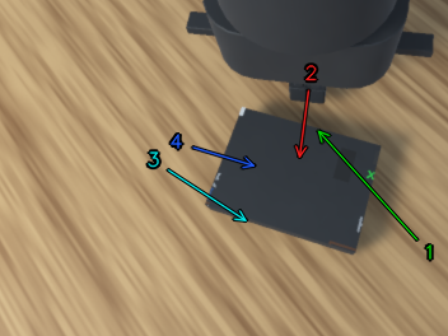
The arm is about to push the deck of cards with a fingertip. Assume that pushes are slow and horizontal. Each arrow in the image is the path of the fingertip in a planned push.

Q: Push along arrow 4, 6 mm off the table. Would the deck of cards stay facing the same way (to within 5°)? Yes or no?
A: Yes

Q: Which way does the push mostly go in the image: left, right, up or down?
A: right

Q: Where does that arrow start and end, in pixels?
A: From [193, 147] to [253, 165]
